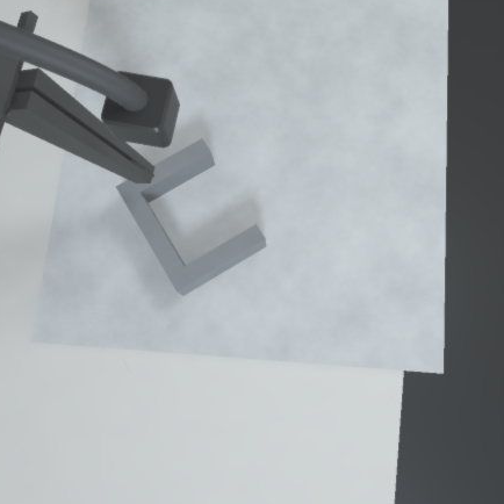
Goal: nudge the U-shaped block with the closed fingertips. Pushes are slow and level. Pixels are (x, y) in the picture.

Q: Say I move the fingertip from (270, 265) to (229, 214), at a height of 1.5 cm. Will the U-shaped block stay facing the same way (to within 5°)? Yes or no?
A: No
